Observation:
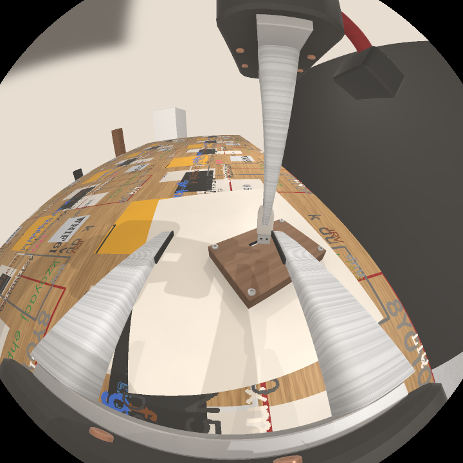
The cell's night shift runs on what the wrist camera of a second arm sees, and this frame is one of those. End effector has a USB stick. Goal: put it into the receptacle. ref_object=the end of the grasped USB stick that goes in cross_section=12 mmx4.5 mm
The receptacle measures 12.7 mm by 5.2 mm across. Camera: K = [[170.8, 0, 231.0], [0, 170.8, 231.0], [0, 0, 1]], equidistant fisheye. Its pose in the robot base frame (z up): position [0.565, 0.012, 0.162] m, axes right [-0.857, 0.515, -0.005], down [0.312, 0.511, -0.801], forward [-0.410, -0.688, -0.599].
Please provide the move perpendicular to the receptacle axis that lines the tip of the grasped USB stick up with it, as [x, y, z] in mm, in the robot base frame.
[-0.4, -13.3, 0.0]

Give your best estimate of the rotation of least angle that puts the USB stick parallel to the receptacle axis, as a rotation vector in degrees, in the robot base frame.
[-6, 2, 0]

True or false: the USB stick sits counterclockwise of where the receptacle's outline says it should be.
False.

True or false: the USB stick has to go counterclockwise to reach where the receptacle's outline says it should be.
True.

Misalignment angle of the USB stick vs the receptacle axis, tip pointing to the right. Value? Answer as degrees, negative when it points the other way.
2

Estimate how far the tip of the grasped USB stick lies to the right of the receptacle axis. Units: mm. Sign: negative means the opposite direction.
8.7

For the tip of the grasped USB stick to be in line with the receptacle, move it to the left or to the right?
Left

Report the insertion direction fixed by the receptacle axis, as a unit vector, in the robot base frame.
[0.00, 0.00, -1.00]

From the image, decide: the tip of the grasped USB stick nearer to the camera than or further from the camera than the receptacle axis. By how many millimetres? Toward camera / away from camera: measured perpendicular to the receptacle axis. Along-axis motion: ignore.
Nearer, 10.0 mm

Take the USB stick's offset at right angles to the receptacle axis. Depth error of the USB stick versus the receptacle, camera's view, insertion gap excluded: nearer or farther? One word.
nearer

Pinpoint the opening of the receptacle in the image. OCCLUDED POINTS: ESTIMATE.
[254, 243]

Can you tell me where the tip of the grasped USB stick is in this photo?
[263, 242]

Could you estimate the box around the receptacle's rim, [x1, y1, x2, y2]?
[248, 240, 260, 247]

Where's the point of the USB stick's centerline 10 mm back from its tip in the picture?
[264, 233]

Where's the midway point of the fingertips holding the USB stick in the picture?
[264, 218]

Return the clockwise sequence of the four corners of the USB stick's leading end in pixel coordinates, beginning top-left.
[257, 241], [269, 241], [269, 244], [257, 243]

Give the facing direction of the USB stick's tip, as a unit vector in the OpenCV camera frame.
[0.03, 0.86, 0.51]

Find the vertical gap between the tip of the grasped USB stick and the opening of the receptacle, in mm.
10.9 mm

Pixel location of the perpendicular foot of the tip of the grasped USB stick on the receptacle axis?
[255, 235]

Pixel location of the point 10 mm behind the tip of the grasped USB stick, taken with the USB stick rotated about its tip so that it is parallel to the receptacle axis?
[264, 234]

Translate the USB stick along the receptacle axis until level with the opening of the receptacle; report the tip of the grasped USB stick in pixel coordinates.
[262, 251]
